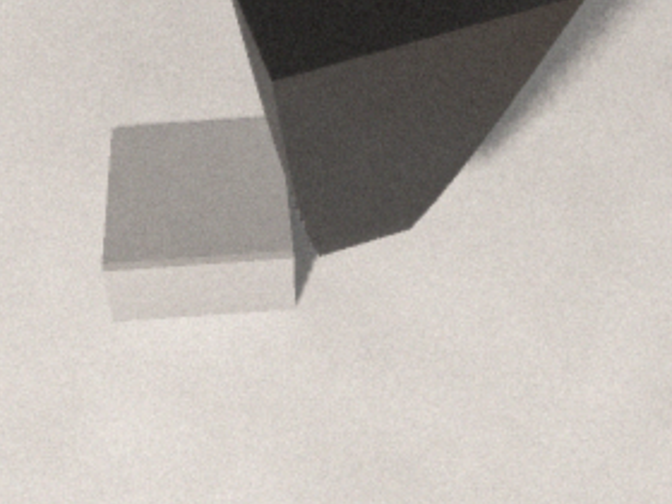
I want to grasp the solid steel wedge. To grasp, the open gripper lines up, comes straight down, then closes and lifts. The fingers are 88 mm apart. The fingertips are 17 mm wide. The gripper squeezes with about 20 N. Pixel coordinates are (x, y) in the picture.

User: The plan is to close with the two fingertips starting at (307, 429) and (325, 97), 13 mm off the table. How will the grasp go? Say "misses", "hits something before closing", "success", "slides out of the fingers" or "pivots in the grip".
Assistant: slides out of the fingers
